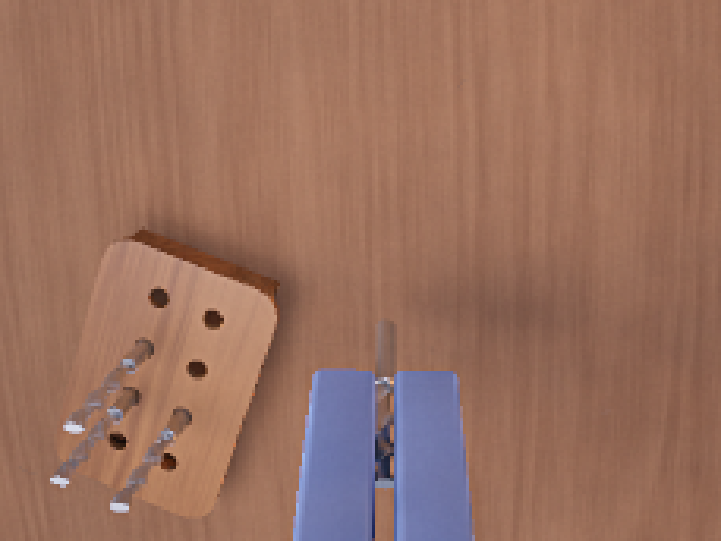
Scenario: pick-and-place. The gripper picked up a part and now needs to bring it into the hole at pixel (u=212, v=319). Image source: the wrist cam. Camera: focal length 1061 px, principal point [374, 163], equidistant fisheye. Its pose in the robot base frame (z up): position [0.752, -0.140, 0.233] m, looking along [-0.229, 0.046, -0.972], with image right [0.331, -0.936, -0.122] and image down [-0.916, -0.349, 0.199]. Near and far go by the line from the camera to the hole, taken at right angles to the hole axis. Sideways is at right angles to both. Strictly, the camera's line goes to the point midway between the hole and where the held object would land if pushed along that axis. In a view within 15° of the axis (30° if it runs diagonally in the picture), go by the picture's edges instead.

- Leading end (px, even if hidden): [385, 326]
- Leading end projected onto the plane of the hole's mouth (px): [386, 324]
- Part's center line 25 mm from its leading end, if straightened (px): [371, 370]
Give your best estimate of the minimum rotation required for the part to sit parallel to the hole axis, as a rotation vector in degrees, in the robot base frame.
[-8, 5, 0]
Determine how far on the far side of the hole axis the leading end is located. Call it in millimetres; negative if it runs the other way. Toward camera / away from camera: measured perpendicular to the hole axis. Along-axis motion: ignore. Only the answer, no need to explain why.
-20
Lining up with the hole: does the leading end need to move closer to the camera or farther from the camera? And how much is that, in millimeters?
20 mm farther
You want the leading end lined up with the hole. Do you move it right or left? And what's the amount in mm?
34 mm left
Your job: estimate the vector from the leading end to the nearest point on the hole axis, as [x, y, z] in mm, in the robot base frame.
[-14.0, 36.9, 0.0]
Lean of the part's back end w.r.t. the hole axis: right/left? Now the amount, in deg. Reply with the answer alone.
9° right
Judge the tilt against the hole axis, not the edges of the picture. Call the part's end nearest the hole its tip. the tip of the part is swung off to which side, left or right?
left
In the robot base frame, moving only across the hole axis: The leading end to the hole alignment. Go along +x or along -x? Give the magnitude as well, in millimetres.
14 mm -x
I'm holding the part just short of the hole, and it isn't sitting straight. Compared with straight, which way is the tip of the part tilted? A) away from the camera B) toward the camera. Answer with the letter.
B
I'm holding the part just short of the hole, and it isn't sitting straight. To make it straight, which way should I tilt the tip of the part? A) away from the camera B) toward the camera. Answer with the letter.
A
